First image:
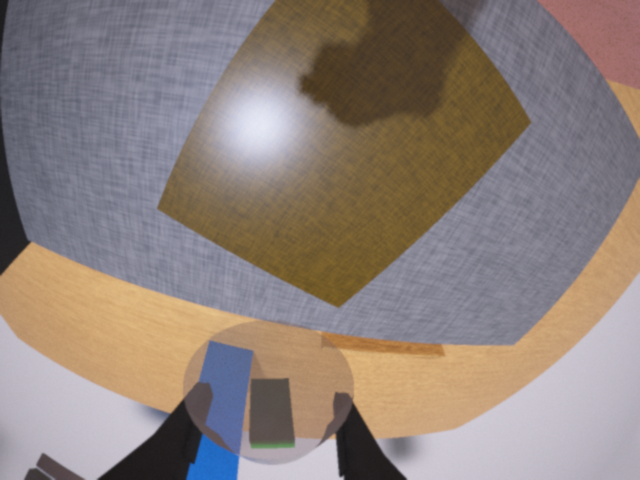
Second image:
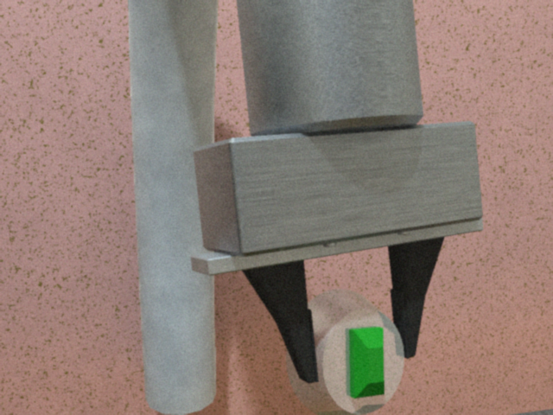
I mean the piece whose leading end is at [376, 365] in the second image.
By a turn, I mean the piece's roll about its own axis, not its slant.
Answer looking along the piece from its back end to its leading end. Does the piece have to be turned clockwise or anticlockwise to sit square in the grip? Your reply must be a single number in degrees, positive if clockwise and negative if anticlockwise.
+7

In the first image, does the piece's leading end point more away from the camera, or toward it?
away
